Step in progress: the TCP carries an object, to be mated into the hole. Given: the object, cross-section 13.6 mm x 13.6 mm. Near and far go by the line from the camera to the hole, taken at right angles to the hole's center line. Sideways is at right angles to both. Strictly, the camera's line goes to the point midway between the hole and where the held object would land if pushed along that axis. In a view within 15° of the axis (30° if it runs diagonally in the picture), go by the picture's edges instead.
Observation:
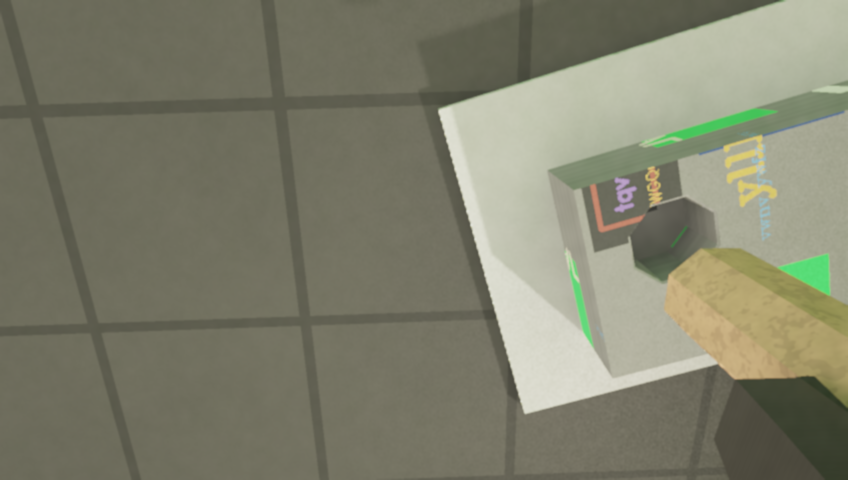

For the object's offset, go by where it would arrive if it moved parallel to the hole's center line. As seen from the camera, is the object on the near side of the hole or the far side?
near
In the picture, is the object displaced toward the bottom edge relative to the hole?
Yes
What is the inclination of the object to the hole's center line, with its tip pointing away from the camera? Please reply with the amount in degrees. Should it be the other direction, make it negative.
1
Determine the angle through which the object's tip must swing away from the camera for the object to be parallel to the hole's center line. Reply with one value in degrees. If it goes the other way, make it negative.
-1
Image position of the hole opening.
[674, 240]
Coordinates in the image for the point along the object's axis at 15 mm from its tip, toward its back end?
[783, 343]
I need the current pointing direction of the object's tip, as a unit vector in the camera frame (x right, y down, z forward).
[-0.01, -0.32, 0.95]
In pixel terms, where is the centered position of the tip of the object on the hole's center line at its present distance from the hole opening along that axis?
[745, 287]
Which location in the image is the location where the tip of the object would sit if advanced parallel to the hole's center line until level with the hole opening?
[648, 244]
